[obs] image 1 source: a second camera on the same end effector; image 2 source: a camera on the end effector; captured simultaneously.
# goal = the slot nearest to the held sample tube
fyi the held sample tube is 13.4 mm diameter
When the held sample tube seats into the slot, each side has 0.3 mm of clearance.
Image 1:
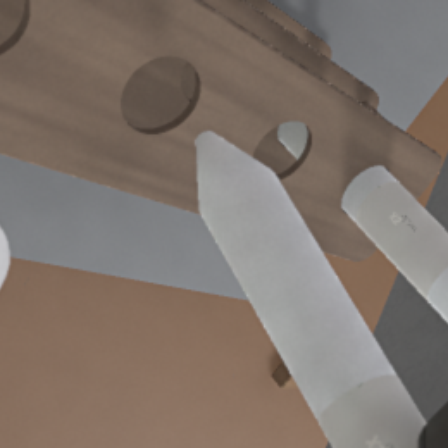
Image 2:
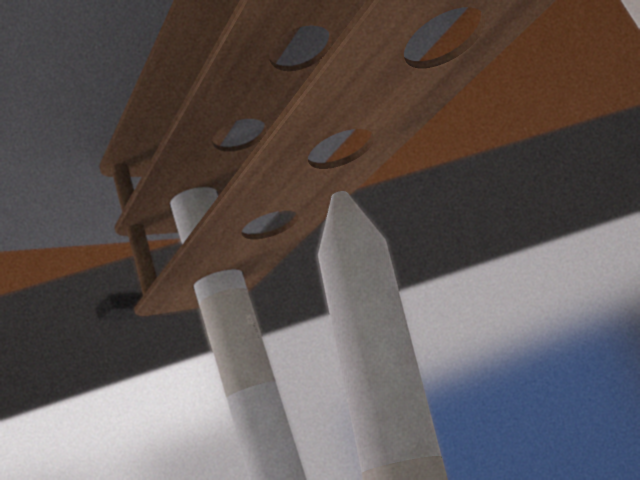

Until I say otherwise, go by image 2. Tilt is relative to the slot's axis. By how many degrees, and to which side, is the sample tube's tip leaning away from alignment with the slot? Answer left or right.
7 degrees, right

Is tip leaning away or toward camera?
away

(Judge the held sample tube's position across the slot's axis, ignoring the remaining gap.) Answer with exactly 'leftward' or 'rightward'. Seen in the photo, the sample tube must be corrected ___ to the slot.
rightward

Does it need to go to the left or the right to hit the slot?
right

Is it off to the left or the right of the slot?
left

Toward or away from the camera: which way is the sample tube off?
Away from the camera

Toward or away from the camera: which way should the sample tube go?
Toward the camera
